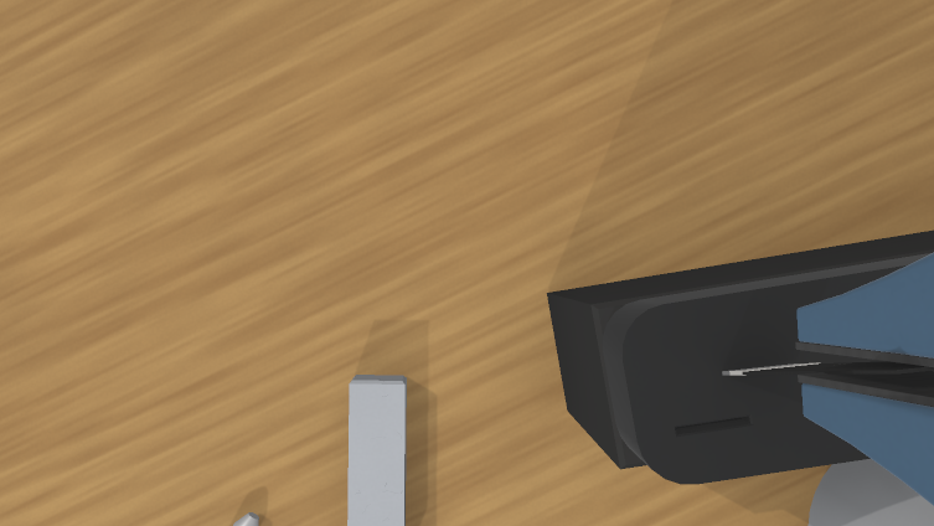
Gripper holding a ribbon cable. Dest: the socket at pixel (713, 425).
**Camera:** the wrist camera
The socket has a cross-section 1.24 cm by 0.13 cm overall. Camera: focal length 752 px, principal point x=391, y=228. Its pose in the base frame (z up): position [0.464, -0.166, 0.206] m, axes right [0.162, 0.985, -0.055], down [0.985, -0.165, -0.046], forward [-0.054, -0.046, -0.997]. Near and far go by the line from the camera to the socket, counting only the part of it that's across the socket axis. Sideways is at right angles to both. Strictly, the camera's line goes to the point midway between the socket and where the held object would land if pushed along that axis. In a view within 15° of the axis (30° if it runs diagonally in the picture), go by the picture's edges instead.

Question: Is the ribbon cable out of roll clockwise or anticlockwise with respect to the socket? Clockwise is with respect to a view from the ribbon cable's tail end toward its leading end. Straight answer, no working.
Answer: Clockwise
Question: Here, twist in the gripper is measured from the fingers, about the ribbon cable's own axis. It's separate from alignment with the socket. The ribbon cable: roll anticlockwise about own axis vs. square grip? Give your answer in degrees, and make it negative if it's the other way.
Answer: 5
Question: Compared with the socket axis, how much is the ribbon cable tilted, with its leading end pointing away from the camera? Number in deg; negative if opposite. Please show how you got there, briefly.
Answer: Leading end at x=758, y=369
30 mm back along its center line: x=841, y=367
If it were straight, that would be at x=858, y=402
The difference has a component of 27.8 px nearer to the camera
At about 8.03 px/mm, that's 27.8 / 8.03 = 3.5 mm
Its tail end leans asin(3.5 / 30) = 7° that way, so its leading end points further from the camera
Answer: 7
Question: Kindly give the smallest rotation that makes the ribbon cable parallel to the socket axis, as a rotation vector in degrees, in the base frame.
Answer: [-2, 9, 0]
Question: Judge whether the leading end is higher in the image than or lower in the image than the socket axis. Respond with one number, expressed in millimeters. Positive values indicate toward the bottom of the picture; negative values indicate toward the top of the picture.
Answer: -11.8
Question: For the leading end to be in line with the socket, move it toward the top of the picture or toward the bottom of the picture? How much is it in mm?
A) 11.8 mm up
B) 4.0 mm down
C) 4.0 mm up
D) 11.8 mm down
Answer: D
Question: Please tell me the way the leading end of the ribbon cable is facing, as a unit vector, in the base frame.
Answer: [0.15, 0.04, -0.99]
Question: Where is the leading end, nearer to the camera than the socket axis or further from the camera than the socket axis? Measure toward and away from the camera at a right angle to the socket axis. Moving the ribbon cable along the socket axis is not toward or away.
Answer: Further
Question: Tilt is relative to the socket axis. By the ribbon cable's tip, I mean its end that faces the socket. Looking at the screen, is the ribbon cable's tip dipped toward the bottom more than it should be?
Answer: Yes
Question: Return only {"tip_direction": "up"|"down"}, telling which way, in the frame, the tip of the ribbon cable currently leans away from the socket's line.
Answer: {"tip_direction": "down"}
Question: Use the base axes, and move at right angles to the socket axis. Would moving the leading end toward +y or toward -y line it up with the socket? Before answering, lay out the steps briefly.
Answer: Move toward the bottom of the picture ≈ 11.8 mm, along [0.83, -0.55, 0.00]
Move further from the camera ≈ -2.8 mm, along [0.55, 0.83, 0.00]
y: 11.8 × -0.55 + -2.8 × 0.83 = -8.8 mm
Answer: -y
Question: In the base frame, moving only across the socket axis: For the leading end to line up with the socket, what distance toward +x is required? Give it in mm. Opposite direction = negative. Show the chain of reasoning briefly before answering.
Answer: Move toward the bottom of the picture ≈ 11.8 mm, along [0.83, -0.55, 0.00]
Move further from the camera ≈ -2.8 mm, along [0.55, 0.83, 0.00]
x: 11.8 × 0.83 + -2.8 × 0.55 = 8.3 mm
Answer: 8.3
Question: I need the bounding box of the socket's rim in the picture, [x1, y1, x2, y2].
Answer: [676, 416, 751, 435]
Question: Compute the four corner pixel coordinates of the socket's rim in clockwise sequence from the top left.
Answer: x=676, y=427, x=749, y=416, x=751, y=423, x=677, y=435
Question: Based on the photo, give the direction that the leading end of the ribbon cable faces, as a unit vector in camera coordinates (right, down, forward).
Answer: [0.12, 0.19, 0.97]
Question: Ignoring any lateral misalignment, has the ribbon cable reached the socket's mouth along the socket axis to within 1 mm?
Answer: Yes
